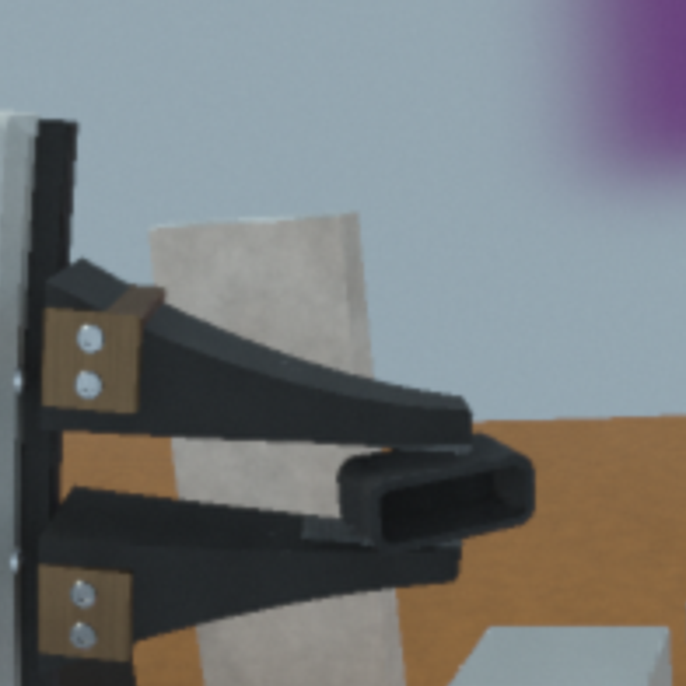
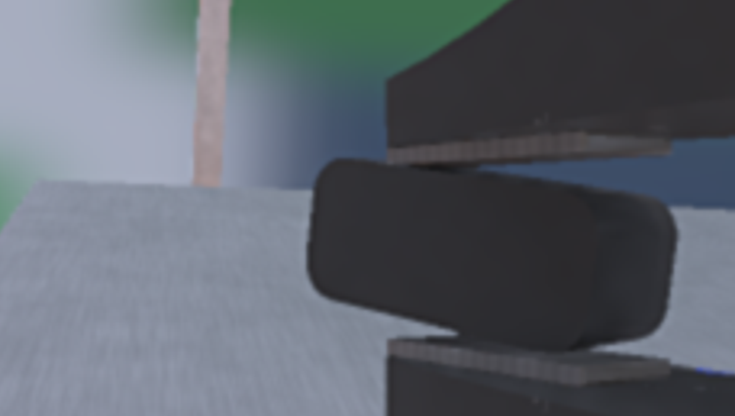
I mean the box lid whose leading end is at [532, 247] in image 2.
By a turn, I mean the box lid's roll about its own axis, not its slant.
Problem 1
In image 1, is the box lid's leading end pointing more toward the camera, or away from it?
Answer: Toward

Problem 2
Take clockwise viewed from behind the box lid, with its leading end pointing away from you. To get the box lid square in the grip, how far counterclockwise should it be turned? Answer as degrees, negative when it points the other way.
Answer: 8.5
